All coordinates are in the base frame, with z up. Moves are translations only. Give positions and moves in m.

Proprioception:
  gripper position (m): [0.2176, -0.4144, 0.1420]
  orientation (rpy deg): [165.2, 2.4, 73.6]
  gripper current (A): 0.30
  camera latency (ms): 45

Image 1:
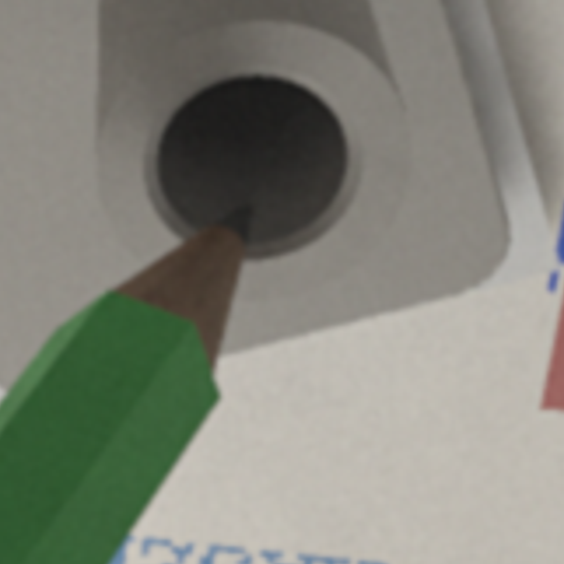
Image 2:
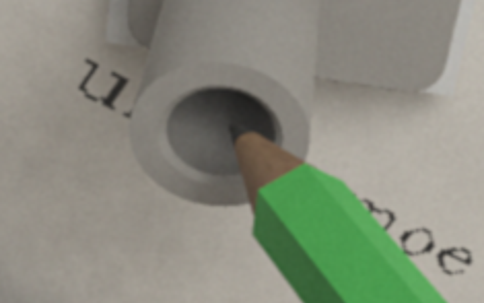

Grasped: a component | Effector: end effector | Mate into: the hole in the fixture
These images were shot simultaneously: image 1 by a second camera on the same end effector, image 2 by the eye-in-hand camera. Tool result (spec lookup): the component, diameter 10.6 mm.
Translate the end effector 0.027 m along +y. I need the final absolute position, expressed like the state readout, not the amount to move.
[0.2176, -0.3874, 0.1420]

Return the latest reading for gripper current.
0.30 A

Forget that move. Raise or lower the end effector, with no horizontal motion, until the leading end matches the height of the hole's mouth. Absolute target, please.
[0.2176, -0.4144, 0.1407]
